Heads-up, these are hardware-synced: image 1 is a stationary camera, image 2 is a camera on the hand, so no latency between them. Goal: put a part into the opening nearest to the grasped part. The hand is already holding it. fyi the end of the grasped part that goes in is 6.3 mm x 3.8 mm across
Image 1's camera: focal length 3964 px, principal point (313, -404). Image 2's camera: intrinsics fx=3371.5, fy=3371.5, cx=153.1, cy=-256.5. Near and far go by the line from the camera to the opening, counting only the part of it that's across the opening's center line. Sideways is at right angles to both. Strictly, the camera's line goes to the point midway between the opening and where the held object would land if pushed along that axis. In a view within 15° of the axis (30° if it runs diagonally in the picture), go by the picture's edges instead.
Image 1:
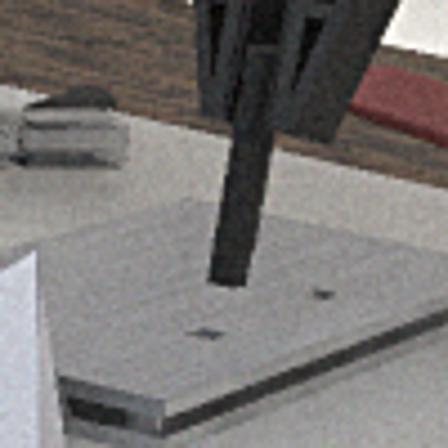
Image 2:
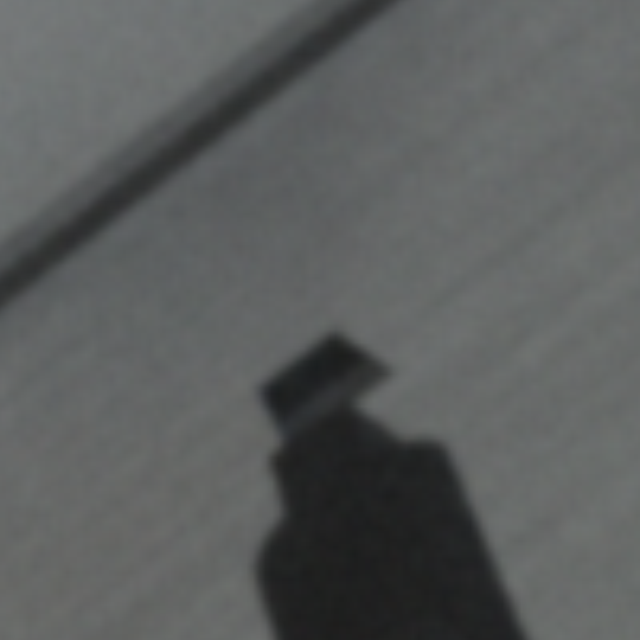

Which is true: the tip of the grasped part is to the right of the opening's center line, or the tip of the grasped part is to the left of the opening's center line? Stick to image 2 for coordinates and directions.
Left
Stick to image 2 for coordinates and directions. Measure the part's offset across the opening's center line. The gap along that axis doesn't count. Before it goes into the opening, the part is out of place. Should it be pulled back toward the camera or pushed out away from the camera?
Pushed out
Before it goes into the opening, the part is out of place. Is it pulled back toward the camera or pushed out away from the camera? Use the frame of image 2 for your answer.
Pulled back
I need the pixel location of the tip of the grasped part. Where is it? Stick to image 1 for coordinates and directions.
(227, 284)
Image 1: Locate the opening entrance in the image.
(207, 334)
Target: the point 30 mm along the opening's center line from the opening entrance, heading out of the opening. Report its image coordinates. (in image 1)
(234, 124)
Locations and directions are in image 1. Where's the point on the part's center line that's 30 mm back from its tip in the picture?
(264, 75)
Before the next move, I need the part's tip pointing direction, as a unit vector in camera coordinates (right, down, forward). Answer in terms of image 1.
[-0.17, 0.98, 0.02]
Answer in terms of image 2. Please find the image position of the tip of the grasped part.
(328, 451)
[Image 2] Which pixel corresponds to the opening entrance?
(318, 386)
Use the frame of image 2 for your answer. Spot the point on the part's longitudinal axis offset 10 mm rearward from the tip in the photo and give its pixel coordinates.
(374, 579)
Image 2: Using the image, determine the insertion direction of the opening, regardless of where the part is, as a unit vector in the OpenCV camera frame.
[-0.20, -0.38, 0.91]
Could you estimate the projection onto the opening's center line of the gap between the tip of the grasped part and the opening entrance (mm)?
8 mm
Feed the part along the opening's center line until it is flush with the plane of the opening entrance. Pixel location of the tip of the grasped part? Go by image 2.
(290, 363)
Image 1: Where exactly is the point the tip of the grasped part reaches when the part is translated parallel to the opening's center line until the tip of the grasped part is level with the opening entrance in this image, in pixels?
(221, 336)
